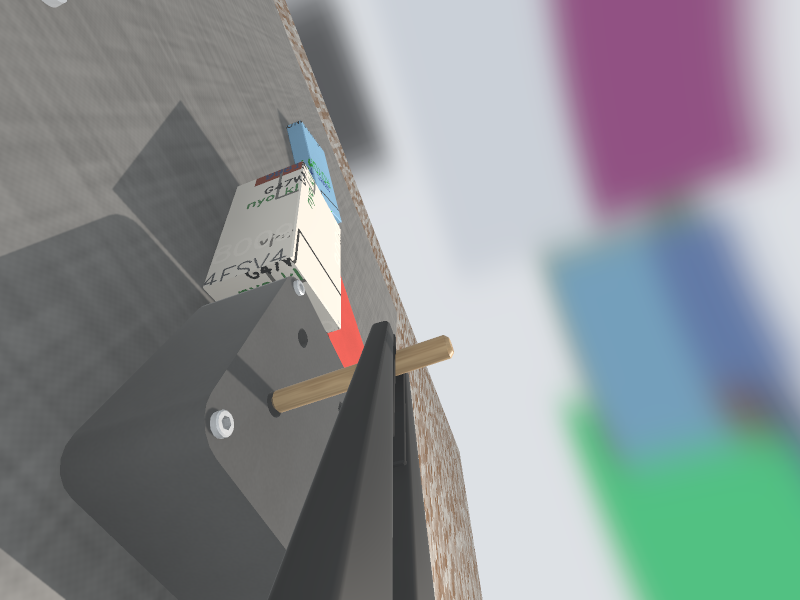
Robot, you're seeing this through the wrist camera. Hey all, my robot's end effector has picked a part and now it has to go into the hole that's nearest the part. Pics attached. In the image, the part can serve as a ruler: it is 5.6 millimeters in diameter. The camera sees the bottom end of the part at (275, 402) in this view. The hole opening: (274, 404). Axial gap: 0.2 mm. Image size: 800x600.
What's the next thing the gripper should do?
It's lined up and straight, so slide it straight in.
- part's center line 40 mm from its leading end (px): (427, 352)
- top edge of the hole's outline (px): (271, 391)
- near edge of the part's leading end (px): (272, 403)
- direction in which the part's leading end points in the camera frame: [-0.93, 0.33, 0.19]
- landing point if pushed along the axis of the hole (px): (275, 402)
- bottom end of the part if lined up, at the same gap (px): (275, 404)
